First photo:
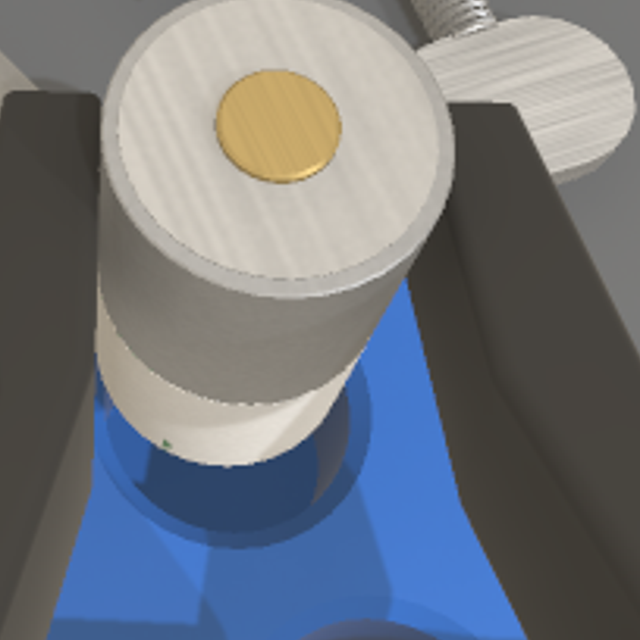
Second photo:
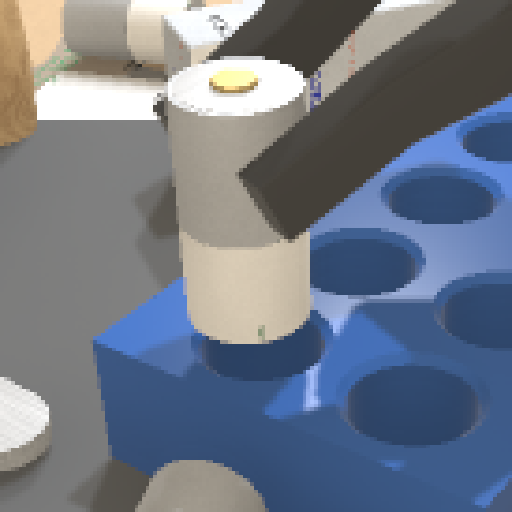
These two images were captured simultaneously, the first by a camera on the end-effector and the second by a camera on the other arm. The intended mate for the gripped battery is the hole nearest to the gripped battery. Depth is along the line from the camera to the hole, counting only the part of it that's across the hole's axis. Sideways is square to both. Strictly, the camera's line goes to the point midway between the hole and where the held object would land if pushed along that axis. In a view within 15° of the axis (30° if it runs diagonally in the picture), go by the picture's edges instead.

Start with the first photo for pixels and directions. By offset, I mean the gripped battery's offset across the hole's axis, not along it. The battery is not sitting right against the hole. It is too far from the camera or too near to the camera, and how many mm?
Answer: Too far from the camera, by 2.8 mm.
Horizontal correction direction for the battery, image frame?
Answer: right
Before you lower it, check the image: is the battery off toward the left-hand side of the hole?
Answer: Yes
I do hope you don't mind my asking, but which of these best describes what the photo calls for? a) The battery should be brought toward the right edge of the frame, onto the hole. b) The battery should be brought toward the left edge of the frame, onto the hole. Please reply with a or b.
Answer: a
